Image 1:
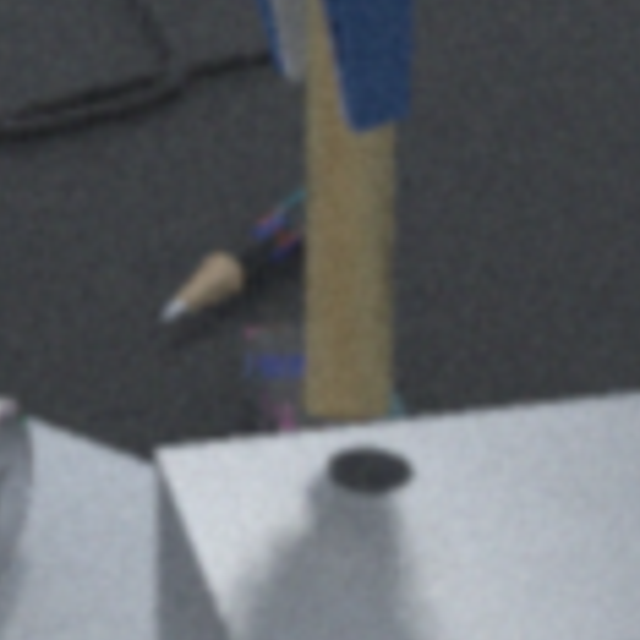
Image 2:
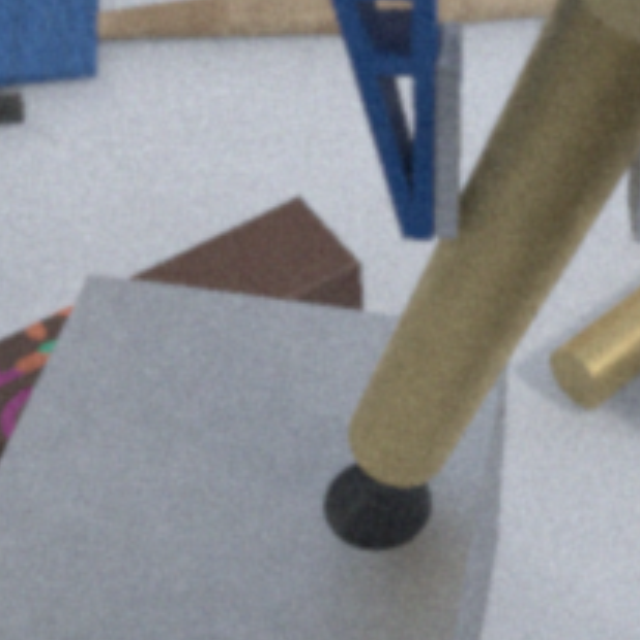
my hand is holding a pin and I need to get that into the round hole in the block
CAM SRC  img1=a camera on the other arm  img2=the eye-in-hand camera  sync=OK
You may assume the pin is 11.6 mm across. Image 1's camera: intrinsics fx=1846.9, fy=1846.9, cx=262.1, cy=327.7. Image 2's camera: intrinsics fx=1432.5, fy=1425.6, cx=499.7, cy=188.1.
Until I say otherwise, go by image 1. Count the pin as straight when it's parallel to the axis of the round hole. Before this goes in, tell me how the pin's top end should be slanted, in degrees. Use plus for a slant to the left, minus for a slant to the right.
-3°
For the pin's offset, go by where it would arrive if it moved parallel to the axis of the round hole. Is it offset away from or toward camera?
Away
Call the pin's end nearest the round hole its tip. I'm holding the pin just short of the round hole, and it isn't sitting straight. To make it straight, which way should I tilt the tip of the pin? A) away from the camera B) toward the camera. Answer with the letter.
A
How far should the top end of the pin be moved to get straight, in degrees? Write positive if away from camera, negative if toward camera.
-17°
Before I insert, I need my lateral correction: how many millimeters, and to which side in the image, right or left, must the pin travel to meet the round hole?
3.5 mm, right
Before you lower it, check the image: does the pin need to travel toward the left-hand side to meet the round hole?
No
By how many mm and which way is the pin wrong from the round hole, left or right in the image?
3.5 mm left
